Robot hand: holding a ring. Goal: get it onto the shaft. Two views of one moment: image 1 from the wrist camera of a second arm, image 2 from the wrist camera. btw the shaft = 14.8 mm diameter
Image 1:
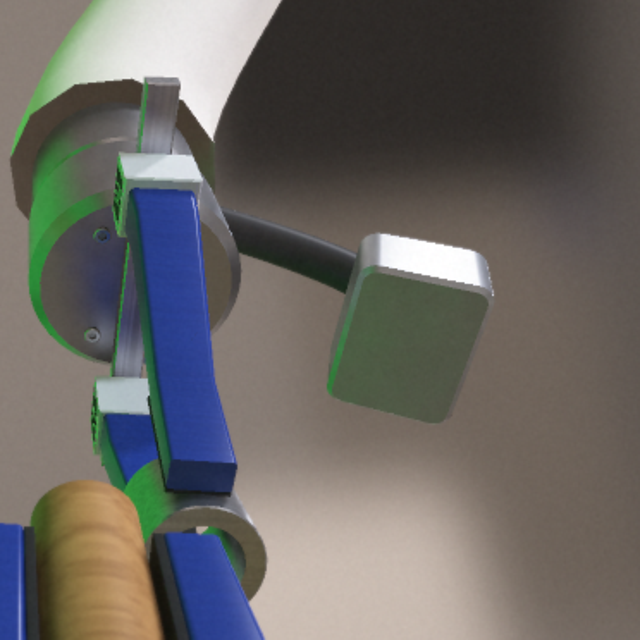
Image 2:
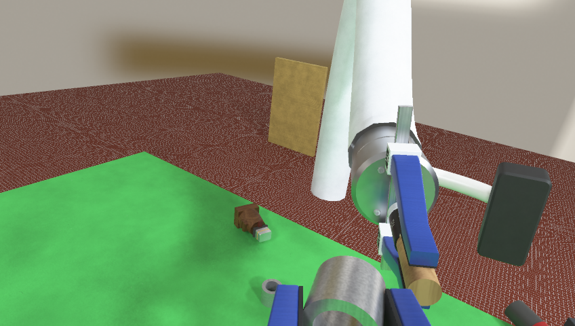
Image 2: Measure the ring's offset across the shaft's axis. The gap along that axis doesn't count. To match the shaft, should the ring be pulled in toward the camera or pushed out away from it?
Pushed out
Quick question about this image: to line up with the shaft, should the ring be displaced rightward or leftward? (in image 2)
It should be displaced rightward.
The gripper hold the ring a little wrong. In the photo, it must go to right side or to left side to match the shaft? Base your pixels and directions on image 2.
Right side
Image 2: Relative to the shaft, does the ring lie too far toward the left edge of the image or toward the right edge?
It lies too far toward the left edge.
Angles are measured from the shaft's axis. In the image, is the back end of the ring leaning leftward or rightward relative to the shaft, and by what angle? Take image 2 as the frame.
Leftward, 8°
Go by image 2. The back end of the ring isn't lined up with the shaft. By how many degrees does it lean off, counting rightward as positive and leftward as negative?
-8°
